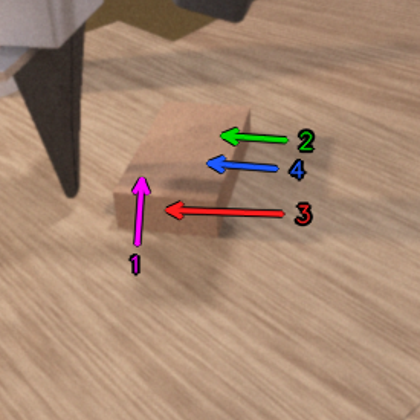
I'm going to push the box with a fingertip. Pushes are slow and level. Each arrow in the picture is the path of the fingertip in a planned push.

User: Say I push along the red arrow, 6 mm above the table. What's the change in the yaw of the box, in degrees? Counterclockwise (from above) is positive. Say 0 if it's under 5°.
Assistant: -28
